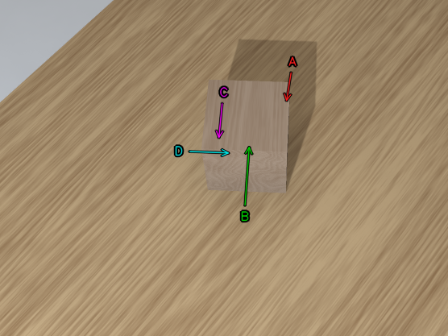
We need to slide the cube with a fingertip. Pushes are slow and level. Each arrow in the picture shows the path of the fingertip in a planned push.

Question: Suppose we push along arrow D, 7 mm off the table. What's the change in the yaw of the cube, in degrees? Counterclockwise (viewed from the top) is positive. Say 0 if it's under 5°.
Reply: 0
